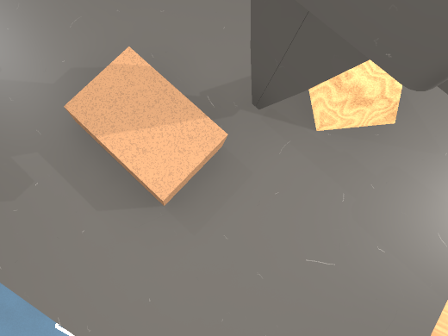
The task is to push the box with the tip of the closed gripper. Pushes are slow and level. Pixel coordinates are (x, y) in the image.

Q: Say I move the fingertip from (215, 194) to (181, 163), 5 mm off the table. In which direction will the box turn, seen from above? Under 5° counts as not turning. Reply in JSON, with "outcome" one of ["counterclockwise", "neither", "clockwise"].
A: {"outcome": "neither"}
